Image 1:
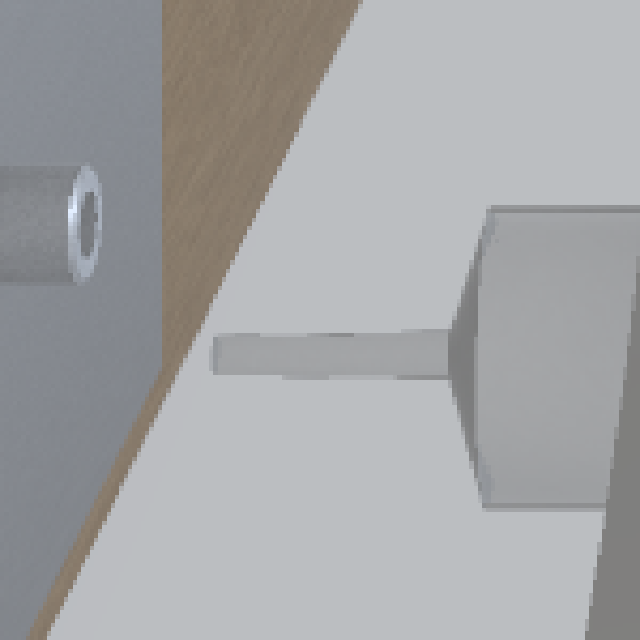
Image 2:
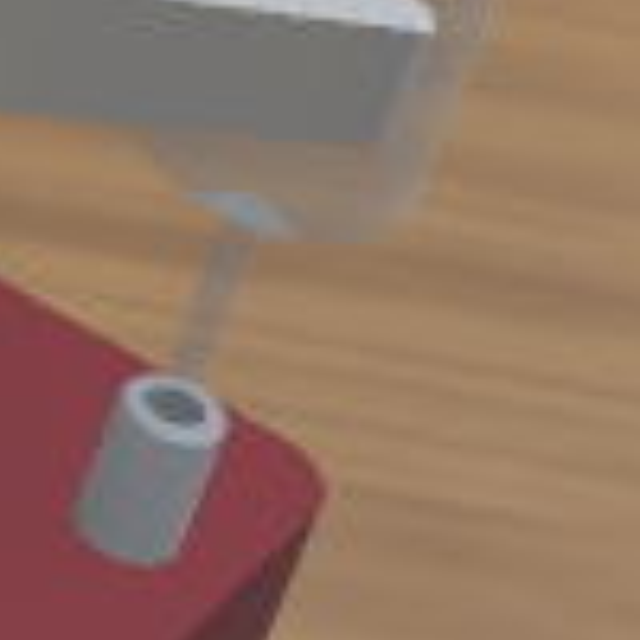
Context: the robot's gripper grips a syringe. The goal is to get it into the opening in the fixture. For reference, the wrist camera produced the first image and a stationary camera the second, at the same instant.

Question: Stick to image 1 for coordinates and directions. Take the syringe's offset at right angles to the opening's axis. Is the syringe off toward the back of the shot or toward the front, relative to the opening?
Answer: Toward the back
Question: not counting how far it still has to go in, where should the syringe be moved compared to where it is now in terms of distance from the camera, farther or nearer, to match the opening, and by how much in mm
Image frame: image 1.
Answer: nearer, 2.5 mm
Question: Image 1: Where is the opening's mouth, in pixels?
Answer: [88, 224]
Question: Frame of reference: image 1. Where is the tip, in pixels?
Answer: [215, 355]
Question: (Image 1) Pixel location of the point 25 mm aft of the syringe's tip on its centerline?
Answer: [543, 354]
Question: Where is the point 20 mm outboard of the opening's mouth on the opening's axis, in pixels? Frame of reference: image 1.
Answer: [351, 224]
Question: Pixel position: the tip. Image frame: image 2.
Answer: [186, 371]
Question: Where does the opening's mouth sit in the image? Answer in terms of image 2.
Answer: [175, 406]
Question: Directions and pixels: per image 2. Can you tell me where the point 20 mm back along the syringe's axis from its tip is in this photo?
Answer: [268, 164]
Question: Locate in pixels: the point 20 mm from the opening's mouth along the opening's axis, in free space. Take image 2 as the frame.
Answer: [255, 204]
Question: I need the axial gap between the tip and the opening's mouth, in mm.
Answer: 9.6 mm
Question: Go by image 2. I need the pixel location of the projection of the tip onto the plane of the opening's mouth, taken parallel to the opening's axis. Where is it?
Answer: [148, 468]
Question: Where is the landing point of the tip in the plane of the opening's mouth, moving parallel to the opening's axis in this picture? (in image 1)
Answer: [88, 355]
